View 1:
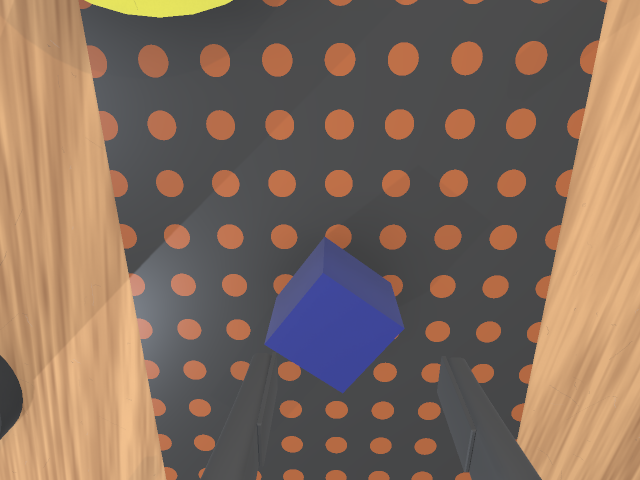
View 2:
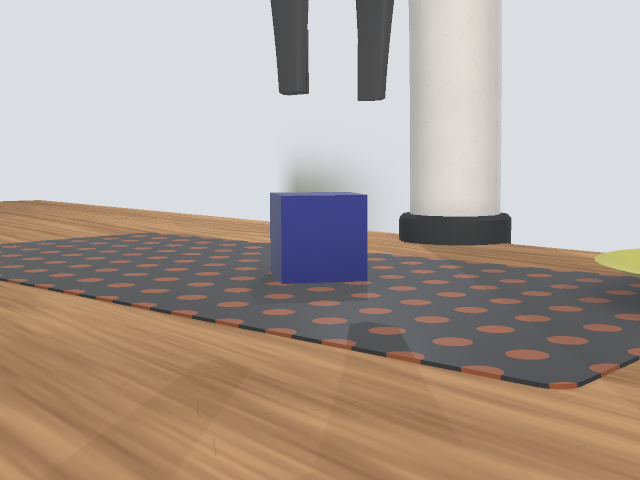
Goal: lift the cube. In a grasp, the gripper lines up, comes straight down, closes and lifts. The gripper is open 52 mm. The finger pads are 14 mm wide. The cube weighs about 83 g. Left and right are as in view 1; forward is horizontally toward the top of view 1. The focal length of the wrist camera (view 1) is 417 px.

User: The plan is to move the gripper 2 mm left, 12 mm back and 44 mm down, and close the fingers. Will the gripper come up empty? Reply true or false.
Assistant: true
